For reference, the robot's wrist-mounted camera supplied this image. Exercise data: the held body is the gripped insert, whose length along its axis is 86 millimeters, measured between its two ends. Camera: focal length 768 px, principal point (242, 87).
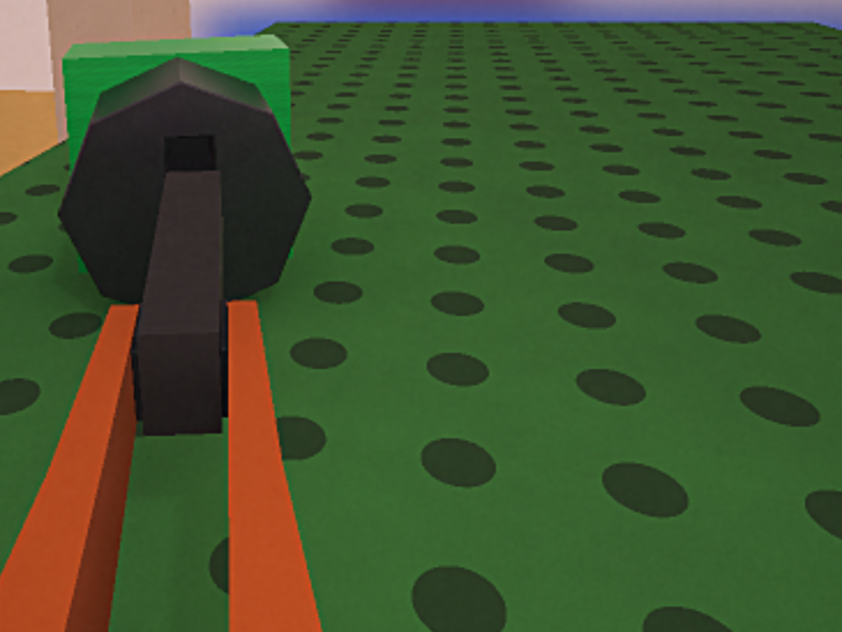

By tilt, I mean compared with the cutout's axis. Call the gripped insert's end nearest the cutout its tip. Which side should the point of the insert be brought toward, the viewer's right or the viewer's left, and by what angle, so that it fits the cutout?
The viewer's left, 5°
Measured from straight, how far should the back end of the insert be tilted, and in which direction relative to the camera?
4°, toward the camera
